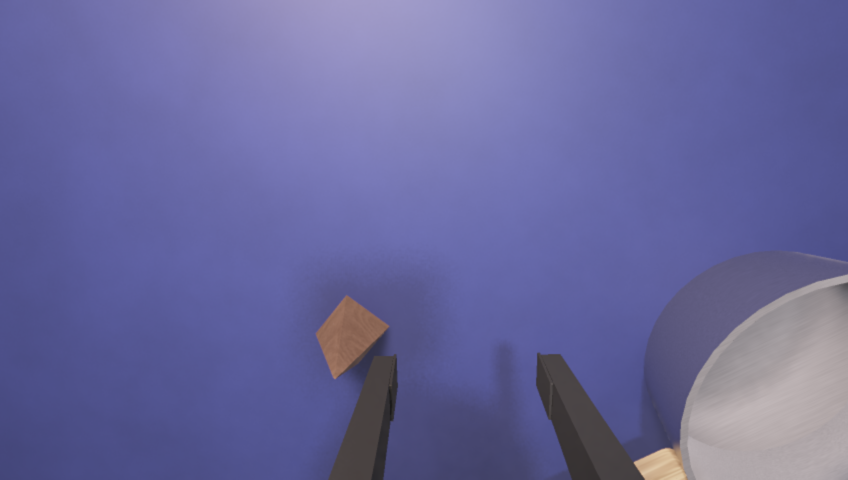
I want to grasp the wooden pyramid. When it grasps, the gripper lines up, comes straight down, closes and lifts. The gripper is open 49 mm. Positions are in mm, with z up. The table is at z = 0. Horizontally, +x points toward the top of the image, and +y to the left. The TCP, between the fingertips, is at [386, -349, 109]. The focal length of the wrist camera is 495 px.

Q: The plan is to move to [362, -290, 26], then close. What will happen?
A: It slips out as the fingers close.

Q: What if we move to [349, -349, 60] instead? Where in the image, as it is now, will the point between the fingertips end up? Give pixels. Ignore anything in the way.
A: [458, 385]

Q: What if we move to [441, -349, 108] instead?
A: [470, 216]
